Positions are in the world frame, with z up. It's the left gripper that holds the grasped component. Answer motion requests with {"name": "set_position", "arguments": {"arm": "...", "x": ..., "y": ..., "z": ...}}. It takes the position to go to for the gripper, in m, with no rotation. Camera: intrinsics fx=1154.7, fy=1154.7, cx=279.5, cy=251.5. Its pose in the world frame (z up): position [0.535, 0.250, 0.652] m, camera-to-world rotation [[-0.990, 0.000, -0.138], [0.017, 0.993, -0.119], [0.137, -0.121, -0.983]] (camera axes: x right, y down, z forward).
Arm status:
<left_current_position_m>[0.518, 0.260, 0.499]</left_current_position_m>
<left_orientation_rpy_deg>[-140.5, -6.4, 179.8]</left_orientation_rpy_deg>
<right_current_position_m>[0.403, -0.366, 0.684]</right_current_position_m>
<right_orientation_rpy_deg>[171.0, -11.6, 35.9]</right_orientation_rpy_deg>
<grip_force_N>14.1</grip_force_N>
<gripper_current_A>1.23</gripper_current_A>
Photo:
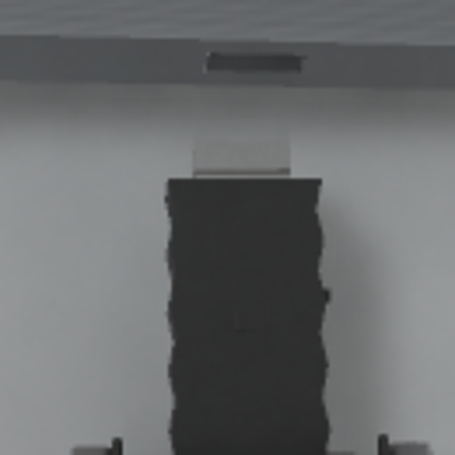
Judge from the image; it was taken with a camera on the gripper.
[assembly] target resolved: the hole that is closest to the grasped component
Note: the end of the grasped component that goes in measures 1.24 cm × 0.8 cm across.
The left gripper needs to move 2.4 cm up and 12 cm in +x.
{"name": "set_position", "arguments": {"arm": "left", "x": 0.638, "y": 0.260, "z": 0.523}}
